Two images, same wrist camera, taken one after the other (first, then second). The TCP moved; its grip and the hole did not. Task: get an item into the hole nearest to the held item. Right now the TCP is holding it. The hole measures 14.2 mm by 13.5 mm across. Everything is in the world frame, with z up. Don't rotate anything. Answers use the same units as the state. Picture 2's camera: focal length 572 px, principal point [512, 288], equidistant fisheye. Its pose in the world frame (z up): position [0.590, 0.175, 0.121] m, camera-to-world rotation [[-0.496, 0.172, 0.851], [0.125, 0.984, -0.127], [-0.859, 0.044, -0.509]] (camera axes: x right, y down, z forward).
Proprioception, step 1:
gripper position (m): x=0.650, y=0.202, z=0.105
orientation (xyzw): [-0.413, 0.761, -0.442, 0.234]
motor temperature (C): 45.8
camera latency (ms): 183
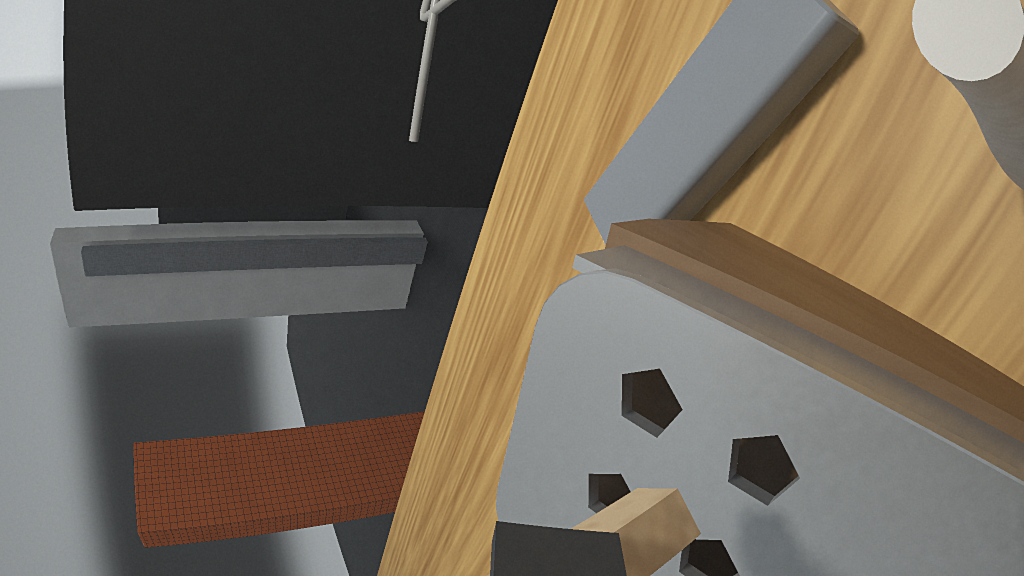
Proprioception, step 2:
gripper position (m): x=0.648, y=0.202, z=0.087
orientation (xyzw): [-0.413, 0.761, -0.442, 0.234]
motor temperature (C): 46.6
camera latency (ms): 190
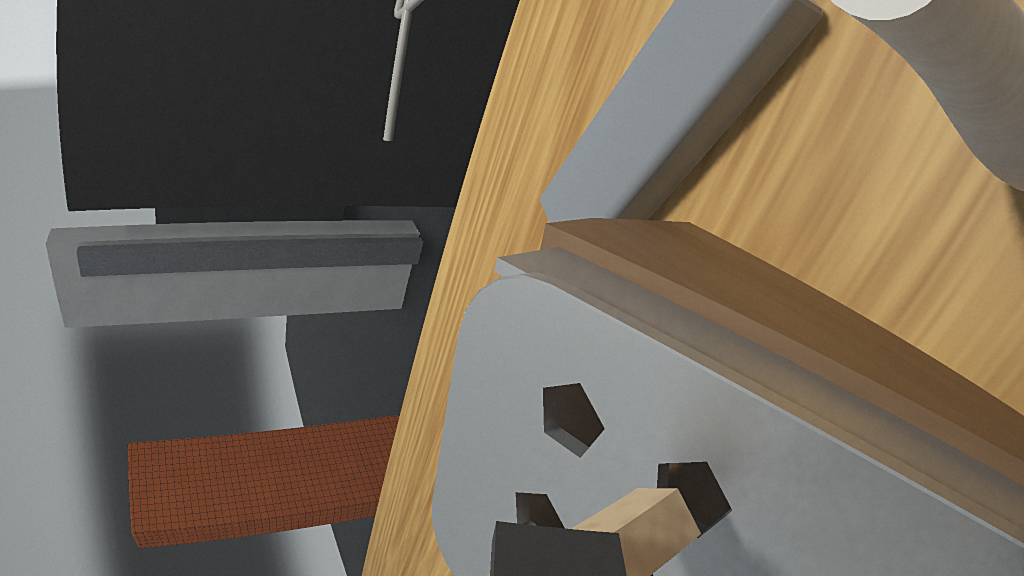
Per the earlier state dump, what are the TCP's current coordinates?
x=0.648, y=0.202, z=0.087
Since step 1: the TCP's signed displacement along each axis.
x=-0.002, y=0.000, z=-0.018
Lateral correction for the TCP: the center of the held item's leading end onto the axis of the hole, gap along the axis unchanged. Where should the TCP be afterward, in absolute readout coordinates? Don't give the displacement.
x=0.648, y=0.202, z=0.087
